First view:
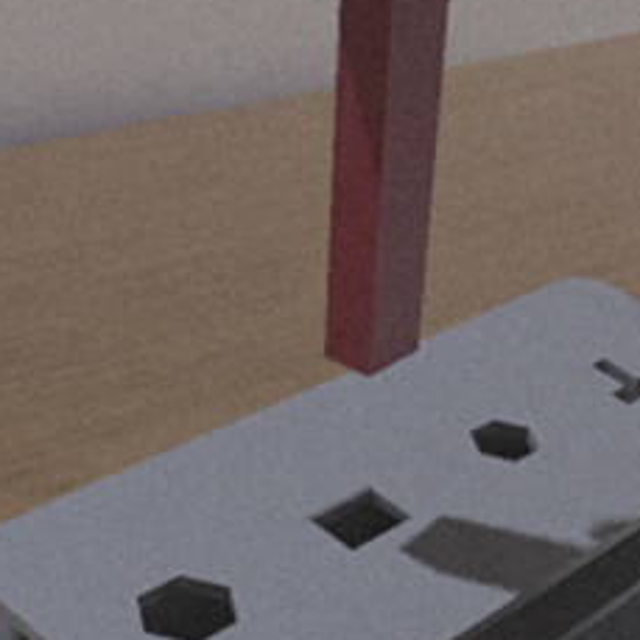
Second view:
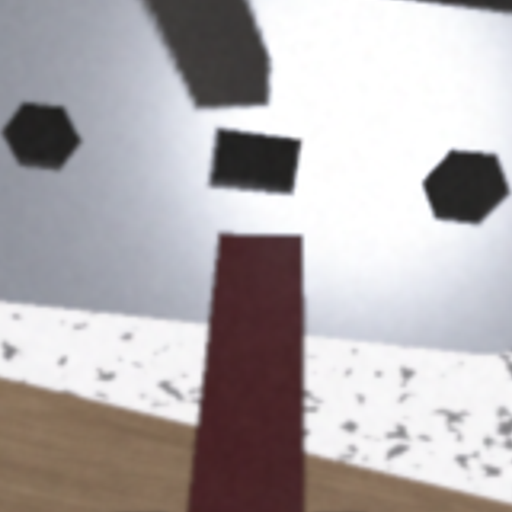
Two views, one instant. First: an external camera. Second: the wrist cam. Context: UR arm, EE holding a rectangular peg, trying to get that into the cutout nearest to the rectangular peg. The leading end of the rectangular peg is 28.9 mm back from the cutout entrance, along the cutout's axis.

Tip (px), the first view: (372, 353)
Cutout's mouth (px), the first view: (362, 516)
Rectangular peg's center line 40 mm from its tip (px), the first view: (391, 58)
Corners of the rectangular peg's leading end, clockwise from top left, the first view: (324, 356), (375, 329), (418, 350), (368, 378)
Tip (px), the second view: (261, 258)
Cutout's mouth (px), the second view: (255, 162)
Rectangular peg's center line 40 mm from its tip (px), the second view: (249, 470)
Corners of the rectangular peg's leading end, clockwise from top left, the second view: (218, 232), (304, 234), (302, 284), (218, 282)
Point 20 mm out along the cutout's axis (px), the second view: (257, 225)
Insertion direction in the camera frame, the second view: [0.00, -0.46, 0.89]
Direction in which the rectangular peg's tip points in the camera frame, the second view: [0.04, -0.49, 0.87]
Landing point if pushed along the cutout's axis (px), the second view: (258, 162)
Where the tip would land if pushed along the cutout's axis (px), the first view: (360, 517)
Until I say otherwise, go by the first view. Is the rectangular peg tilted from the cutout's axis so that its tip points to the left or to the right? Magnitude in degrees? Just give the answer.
0°
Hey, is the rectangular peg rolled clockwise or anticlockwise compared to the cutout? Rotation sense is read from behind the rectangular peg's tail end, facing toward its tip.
Anticlockwise
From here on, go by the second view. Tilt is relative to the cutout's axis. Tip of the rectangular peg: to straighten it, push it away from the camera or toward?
Away
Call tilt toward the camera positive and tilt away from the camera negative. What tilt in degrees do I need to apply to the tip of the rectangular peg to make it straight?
-2°
